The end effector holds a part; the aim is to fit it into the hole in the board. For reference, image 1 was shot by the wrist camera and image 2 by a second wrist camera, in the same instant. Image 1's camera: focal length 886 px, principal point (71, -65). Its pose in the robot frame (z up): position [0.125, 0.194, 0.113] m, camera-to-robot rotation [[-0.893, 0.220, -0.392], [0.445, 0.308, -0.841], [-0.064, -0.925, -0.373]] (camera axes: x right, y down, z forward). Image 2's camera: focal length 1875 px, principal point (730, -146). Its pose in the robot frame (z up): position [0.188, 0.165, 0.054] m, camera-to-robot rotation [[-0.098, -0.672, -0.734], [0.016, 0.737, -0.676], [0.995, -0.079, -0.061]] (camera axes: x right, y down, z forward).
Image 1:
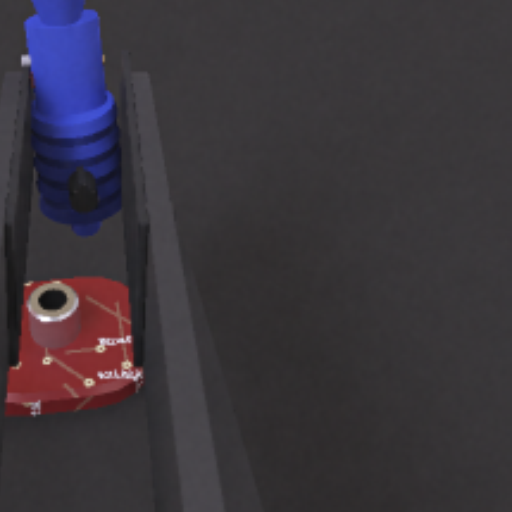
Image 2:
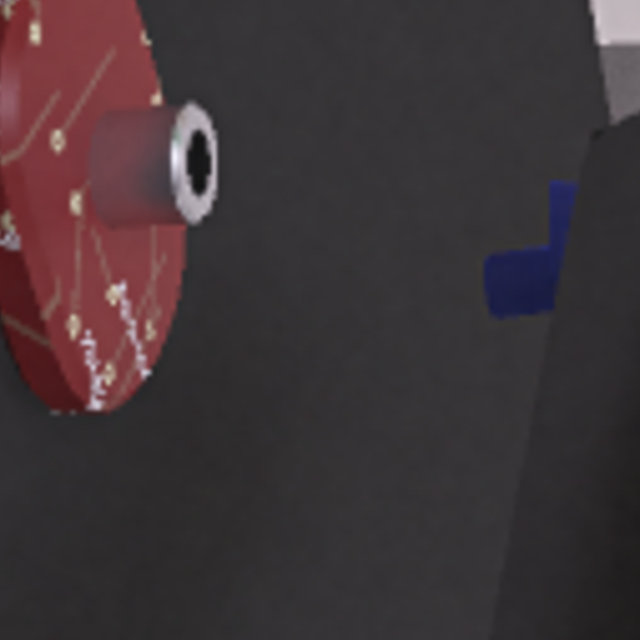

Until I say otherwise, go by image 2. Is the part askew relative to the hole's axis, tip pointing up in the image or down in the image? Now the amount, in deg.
5° down
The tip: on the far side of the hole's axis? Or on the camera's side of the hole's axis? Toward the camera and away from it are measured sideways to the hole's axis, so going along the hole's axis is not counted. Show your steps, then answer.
Image 2: tip at (489, 287), hole at (199, 162)
Image 1: tip at (86, 228), hole at (52, 299)
Let g be the gap along the axis, d the offset away from image 2's camera, and s the offset downward in image 2
s ≈ 9.2 mm
In image 2 it looks 17.3 mm out along the axis: 0.94 g + 0.34 d - 0.01 s = 17.3
In image 1 it looks 5.6 mm across the axis (right is positive): 0.59 d + 0.8 s = 5.6
Solving: g = 19.6 mm, d = -3.0 mm
=> camera's side
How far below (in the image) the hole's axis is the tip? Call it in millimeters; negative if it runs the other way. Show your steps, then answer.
Tip at (489, 287), hole at (199, 162)
Gap along the axis ≈ 19.6 mm
Pushed straight in, it lands at (184, 306)
Its miss has a component of 143.0 px down in the image
Scale that way ≈ 15.61 px/mm
Offset = 143.0 / 15.61 = 9.2 mm
=> 9.2
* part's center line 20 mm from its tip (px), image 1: (70, 98)
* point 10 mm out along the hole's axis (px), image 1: (47, 248)
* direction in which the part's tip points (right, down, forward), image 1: [0.11, 0.95, 0.29]
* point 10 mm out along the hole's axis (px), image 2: (348, 152)
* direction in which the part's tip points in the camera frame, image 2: [-0.99, 0.15, 0.00]
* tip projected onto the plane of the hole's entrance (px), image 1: (94, 335)
